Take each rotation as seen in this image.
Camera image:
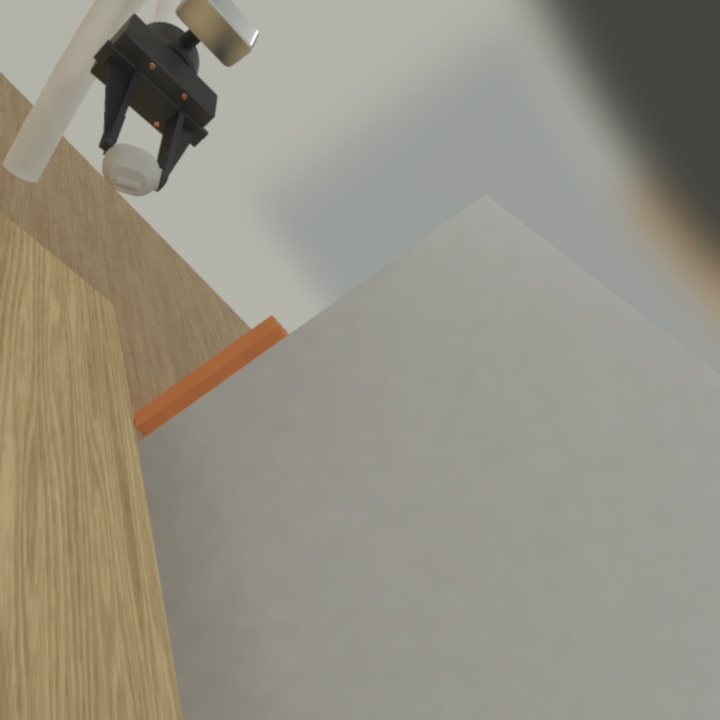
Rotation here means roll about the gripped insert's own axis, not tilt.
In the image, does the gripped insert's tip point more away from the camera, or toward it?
Toward
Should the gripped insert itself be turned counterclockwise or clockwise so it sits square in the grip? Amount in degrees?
Clockwise, 25 degrees
